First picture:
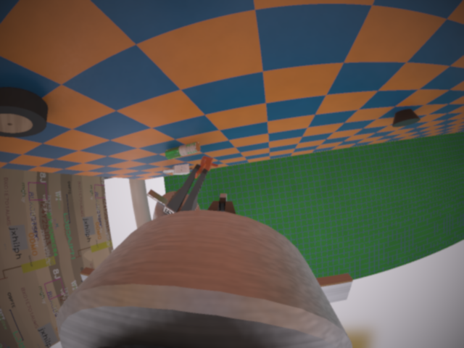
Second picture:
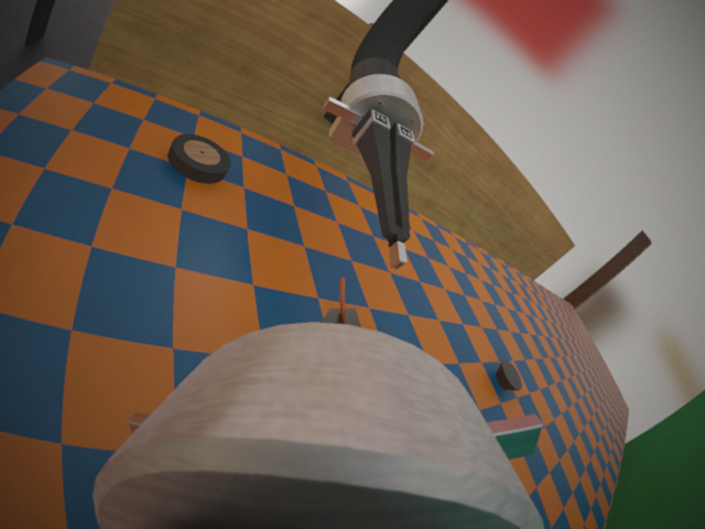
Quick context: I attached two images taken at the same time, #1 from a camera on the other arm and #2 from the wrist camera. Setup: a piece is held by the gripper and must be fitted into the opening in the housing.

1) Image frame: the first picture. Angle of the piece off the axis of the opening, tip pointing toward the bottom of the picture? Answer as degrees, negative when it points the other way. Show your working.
Tip at [196, 175]
50 mm back along its center line: [204, 165]
If it were straight, that would be at [202, 169]
The difference has a component of 3.8 px toward the top of the picture
At about 0.81 px/mm, that's 3.8 / 0.81 = 4.7 mm
Its back end leans asin(4.7 / 50) = 5° that way, so its tip points toward the bottom of the picture
=> 5

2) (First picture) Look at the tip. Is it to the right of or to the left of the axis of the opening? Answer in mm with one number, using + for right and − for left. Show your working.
Tip at [196, 175], opening at [223, 198]
Gap along the axis ≈ 7.0 mm
Pushed straight in, it lands at [194, 177]
Its miss has a component of 28.2 px left
Scale that way ≈ 1.02 px/mm
Offset = 28.2 / 1.02 = 27.6 mm
=> -27.6

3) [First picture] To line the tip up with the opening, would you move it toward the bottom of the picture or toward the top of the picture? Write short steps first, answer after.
Tip at [196, 175], opening at [223, 198]
Gap along the axis ≈ 7.0 mm
Pushed straight in, it lands at [194, 177]
Its miss has a component of 20.8 px toward the top of the picture
Scale that way ≈ 1.0 px/mm
Offset = 20.8 / 1.0 = 20.8 mm
=> Down

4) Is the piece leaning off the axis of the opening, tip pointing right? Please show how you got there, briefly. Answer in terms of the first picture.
Tip at [196, 175]
50 mm back along its center line: [204, 165]
If it were straight, that would be at [202, 169]
The difference has a component of 2.2 px right
At about 0.81 px/mm, that's 2.2 / 0.81 = 2.7 mm
Its back end leans asin(2.7 / 50) = 3° that way, so its tip points left
=> No
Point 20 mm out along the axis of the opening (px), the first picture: [224, 193]
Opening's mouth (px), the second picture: [398, 265]
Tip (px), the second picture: [342, 279]
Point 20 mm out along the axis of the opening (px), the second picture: [401, 294]
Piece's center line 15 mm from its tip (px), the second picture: [342, 302]
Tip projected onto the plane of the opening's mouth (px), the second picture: [342, 269]

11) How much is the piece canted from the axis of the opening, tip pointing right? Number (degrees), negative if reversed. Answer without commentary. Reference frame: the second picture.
1
